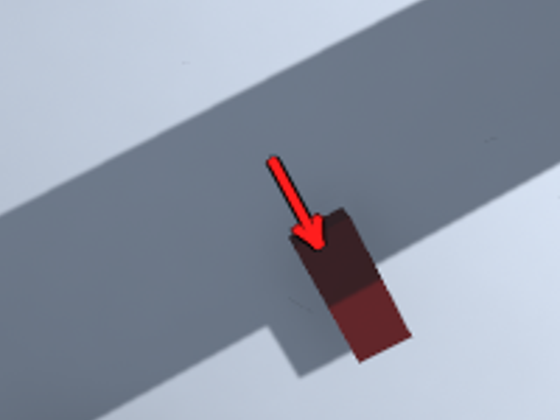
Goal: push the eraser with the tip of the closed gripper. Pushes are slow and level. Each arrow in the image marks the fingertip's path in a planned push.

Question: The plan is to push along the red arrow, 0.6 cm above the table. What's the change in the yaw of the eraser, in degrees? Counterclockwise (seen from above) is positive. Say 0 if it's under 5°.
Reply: 0
